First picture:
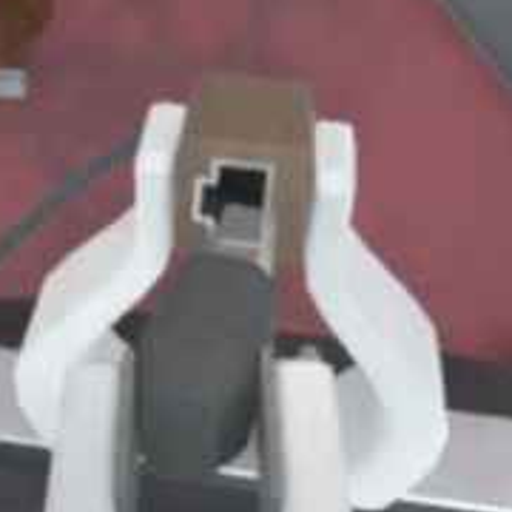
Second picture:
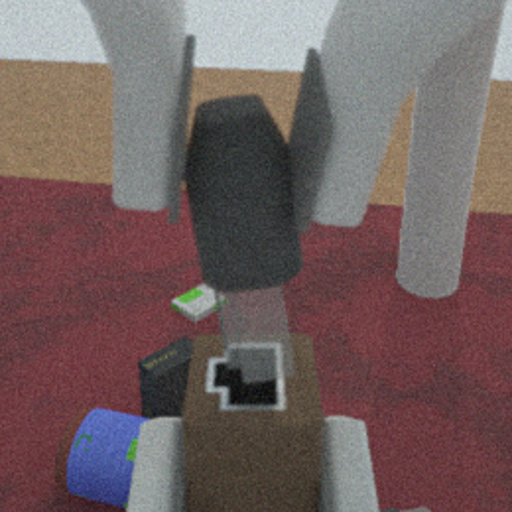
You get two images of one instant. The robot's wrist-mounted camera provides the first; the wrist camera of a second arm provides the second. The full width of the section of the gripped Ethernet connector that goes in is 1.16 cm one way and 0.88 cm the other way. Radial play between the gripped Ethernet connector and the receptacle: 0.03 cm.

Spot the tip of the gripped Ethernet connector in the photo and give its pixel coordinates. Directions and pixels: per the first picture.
[249, 244]
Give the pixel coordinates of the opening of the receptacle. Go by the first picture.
[239, 204]
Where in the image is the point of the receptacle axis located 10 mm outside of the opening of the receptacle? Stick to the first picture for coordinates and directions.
[233, 244]
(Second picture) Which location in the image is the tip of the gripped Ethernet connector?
[267, 352]
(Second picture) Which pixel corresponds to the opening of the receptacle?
[252, 374]
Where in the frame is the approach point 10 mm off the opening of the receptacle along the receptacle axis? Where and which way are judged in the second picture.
[252, 317]
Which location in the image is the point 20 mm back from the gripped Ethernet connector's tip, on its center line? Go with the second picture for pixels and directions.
[246, 224]
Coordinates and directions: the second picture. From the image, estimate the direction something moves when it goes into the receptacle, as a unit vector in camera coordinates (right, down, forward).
[0.00, 0.94, 0.34]
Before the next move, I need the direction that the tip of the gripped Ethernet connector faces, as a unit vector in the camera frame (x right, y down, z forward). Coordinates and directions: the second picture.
[0.14, 0.94, 0.32]
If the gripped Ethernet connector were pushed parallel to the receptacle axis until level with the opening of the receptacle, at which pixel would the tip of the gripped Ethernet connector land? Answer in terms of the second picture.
[267, 386]
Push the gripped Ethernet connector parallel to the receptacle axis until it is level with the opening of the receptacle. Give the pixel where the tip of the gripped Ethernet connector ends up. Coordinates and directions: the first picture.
[252, 220]
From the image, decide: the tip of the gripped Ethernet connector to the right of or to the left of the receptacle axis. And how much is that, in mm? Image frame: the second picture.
right, 2 mm
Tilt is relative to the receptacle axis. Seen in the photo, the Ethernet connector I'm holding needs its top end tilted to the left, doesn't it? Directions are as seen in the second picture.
No
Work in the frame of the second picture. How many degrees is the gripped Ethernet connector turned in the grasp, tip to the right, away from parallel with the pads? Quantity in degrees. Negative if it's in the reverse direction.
15
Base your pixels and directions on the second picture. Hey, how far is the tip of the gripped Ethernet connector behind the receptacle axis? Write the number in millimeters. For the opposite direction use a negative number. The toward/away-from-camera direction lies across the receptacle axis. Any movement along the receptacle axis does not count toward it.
-2
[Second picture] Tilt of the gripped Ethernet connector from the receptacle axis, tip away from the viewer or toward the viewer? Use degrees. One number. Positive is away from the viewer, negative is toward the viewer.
-1
